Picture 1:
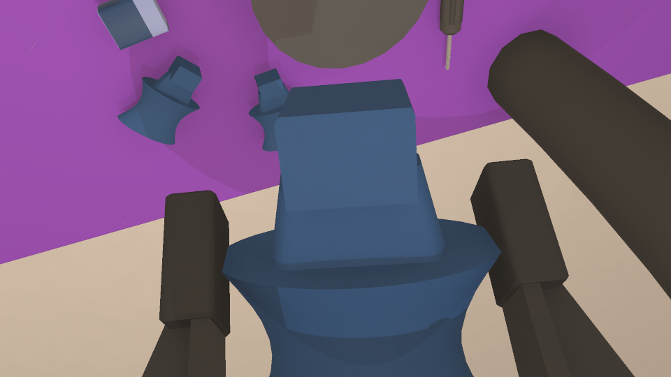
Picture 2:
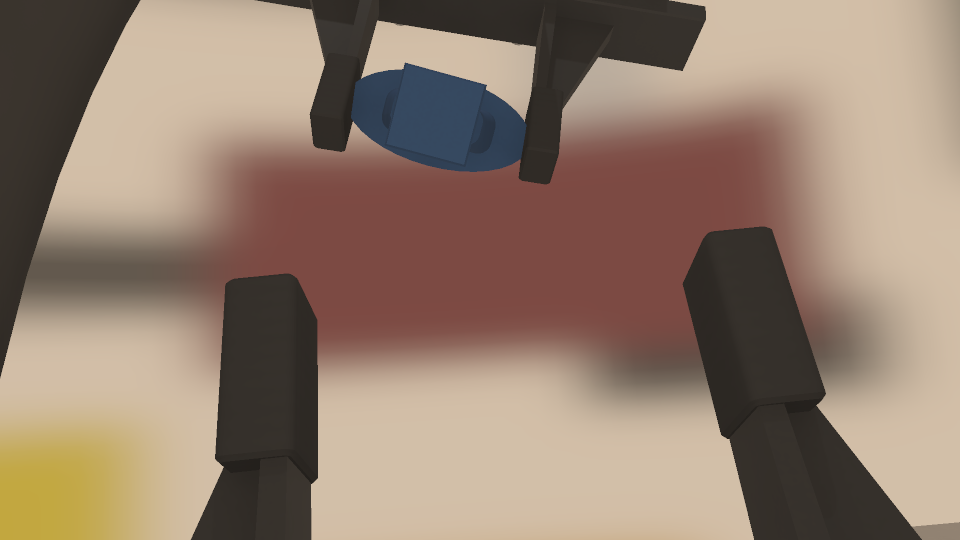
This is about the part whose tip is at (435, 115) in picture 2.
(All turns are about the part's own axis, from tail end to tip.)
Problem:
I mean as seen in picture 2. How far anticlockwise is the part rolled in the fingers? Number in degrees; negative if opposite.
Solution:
-6
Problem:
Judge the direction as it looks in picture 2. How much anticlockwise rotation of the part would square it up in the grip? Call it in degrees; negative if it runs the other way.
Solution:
+6
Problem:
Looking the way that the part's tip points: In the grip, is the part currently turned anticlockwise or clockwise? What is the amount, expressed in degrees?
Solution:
Anticlockwise, 6 degrees
